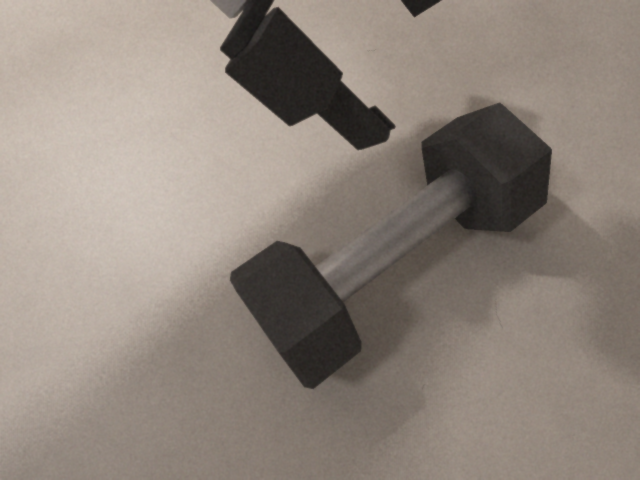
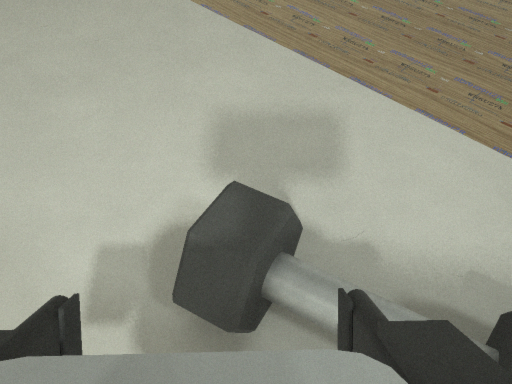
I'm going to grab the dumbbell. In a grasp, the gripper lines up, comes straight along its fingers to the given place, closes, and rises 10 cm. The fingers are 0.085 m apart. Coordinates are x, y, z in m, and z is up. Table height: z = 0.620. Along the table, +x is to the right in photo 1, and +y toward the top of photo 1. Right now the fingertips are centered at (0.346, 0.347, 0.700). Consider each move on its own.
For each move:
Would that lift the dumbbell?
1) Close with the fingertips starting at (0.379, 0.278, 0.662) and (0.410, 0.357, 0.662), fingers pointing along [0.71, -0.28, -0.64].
No
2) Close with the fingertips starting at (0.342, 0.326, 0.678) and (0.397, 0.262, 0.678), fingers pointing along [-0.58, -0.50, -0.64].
No
